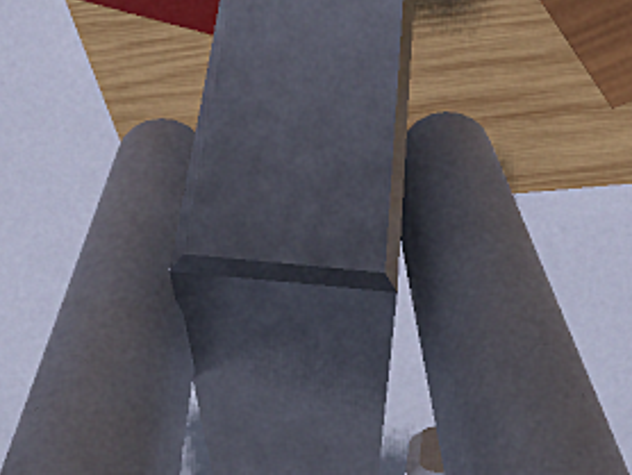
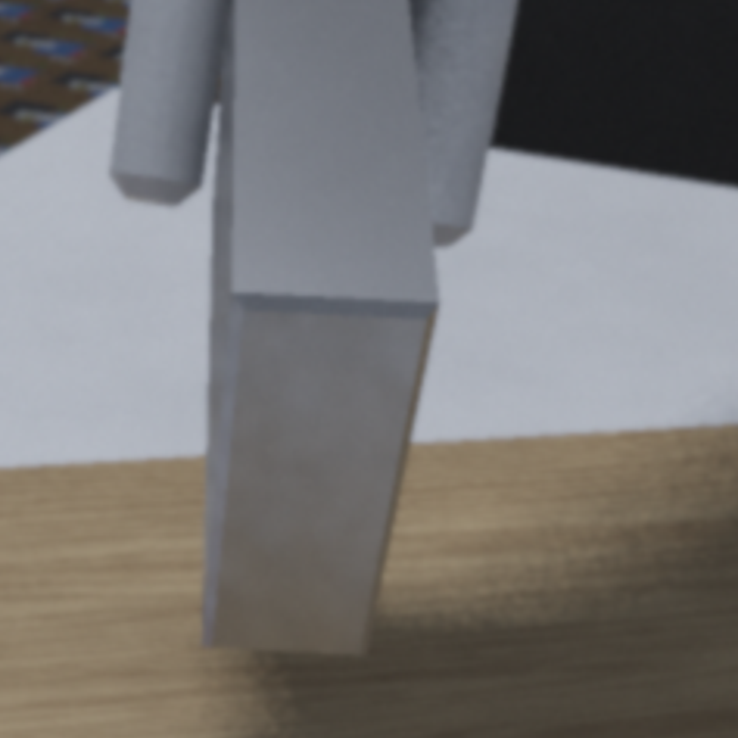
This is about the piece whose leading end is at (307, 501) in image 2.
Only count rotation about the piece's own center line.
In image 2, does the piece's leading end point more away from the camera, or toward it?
Toward
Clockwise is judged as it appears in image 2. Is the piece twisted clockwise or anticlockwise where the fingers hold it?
Anticlockwise
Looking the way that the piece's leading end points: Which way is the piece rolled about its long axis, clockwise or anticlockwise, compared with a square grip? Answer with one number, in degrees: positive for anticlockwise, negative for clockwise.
-7.2
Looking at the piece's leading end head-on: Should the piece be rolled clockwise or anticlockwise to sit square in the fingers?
Clockwise
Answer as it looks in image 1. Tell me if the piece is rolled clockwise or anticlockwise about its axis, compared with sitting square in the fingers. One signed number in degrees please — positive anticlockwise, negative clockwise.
-7.2
